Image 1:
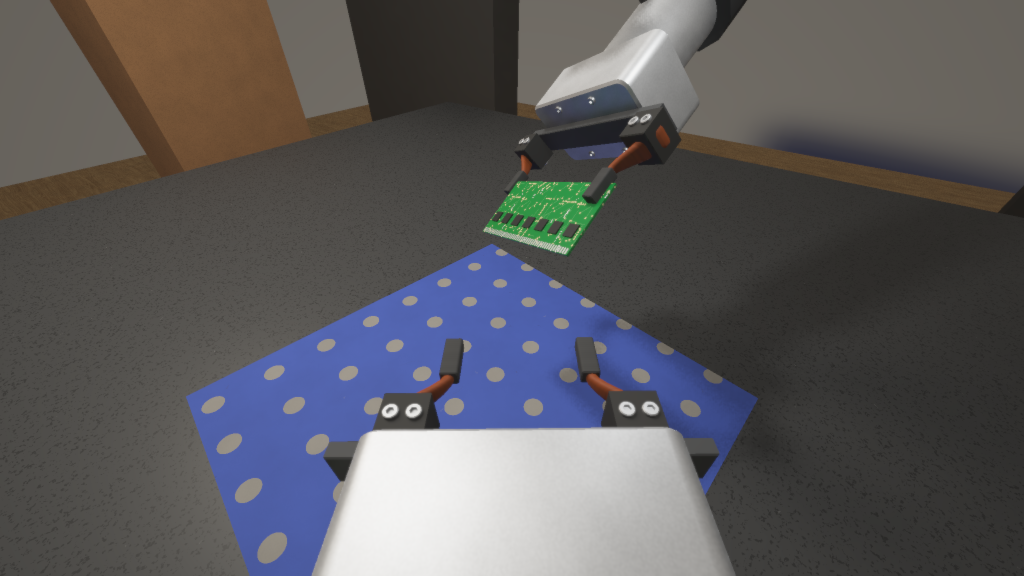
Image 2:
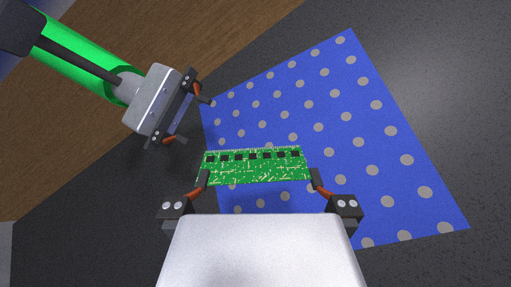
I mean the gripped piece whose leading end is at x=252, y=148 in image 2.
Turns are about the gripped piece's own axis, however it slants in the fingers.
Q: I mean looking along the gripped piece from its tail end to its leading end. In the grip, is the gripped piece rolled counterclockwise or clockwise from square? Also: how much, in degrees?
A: Counterclockwise, 2.4 degrees

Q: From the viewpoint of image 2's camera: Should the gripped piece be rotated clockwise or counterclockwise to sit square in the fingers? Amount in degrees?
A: Clockwise, 2.4 degrees

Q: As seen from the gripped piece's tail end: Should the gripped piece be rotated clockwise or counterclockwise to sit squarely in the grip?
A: Clockwise

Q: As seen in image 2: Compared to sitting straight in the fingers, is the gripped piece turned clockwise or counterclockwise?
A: Counterclockwise
